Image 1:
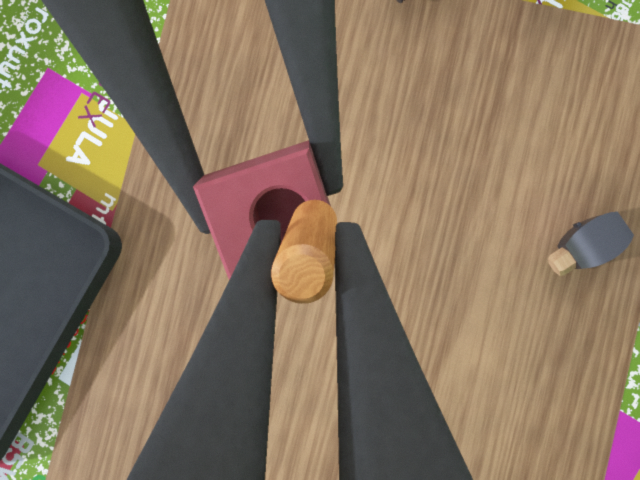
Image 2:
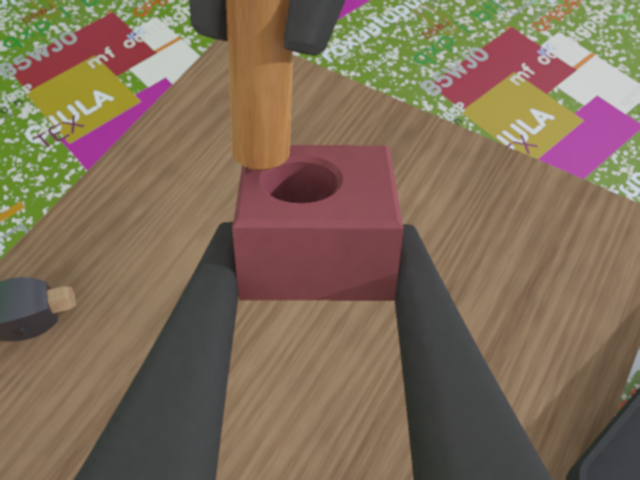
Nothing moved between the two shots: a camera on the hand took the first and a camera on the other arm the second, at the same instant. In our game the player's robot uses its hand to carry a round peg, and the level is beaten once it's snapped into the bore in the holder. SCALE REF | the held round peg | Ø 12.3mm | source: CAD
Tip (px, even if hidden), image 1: (314, 220)
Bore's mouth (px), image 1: (281, 217)
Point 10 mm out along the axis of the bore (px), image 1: (279, 225)
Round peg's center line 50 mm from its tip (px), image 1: (302, 272)
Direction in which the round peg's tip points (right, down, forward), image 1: [0.04, -0.24, 0.97]
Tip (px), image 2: (260, 158)
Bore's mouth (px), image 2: (301, 178)
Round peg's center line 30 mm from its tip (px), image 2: (260, 24)
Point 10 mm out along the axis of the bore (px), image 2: (300, 137)
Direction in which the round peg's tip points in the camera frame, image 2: [-0.06, 0.74, 0.67]
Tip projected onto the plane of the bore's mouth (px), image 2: (261, 169)
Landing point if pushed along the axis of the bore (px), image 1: (314, 218)
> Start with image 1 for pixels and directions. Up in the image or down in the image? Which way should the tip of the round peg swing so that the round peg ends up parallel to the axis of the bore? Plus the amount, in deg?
Up, 1°
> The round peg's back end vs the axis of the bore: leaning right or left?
Left
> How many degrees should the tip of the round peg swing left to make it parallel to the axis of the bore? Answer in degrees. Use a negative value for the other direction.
3
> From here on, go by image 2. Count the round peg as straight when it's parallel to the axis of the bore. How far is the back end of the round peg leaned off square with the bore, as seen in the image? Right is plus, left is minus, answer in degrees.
3°
